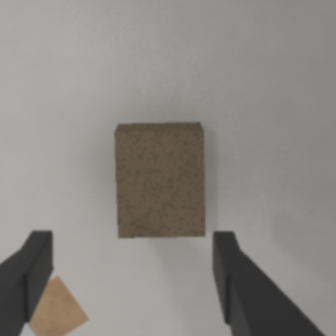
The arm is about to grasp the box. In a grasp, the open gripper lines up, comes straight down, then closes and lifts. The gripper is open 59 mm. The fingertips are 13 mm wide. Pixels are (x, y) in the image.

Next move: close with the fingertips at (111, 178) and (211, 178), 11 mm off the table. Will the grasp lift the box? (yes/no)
yes
